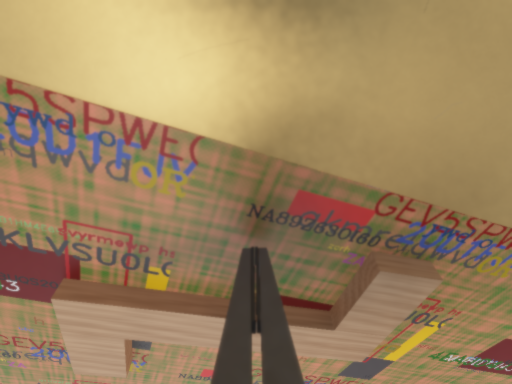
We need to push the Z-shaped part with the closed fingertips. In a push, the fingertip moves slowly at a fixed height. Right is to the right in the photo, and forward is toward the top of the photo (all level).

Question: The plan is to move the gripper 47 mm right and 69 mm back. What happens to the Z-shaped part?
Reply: It slides, and turns clockwise by about 15° (seen from above).

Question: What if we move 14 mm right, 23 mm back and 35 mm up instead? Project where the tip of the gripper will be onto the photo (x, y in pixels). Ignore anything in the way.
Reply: [296, 376]

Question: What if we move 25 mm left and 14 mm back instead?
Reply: [196, 277]

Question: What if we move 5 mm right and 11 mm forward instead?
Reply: [267, 233]
